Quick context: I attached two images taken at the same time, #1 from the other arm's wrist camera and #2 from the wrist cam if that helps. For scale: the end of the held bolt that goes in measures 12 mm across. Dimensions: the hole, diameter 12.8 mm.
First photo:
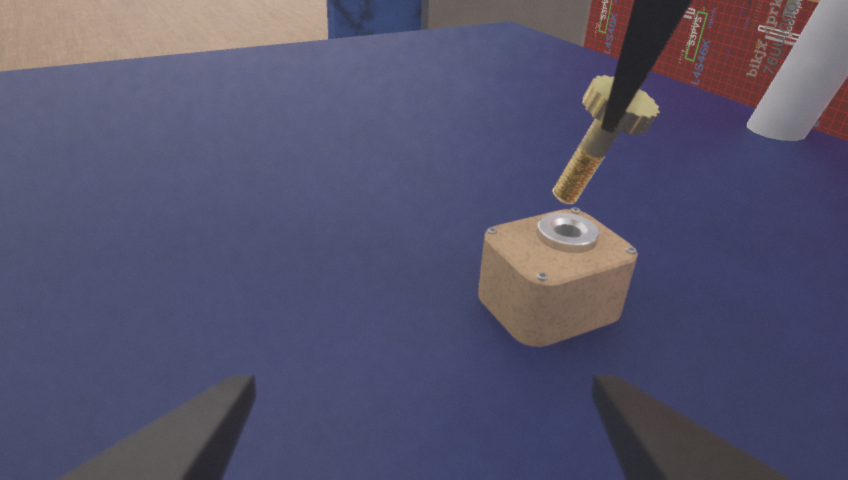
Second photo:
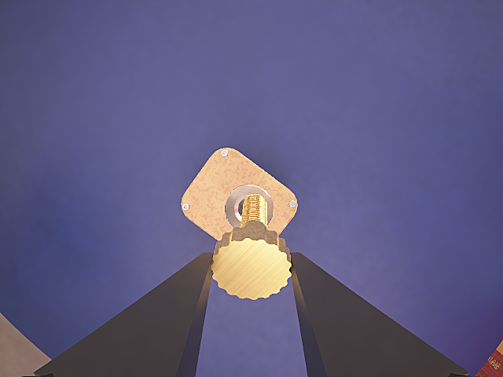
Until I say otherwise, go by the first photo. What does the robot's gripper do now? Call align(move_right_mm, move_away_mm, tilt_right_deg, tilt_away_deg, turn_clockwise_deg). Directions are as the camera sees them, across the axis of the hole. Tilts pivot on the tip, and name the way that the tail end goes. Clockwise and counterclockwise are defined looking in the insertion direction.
align(4.7, -4.2, -18, 5, 0)
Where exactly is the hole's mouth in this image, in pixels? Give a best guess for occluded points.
(568, 227)
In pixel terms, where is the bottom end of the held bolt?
(564, 195)
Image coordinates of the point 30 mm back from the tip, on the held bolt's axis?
(596, 142)
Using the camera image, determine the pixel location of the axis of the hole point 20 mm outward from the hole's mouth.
(576, 188)
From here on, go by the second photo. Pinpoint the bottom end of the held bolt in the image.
(255, 203)
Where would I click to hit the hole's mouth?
(249, 209)
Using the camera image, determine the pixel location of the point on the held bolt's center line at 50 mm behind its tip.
(251, 266)
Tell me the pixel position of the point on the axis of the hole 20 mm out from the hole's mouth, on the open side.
(248, 216)
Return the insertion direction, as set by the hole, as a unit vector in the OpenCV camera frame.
[0.00, -0.10, 1.00]
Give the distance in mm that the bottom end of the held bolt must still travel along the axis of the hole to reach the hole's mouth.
13.4 mm
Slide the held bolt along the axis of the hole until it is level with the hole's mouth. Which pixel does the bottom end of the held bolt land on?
(255, 199)
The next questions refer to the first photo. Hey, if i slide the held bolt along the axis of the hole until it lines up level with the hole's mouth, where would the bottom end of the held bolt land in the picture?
(559, 221)
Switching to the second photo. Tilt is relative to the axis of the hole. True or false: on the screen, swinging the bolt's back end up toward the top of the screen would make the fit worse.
False
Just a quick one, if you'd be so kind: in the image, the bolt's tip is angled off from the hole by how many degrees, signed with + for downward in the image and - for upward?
-19°
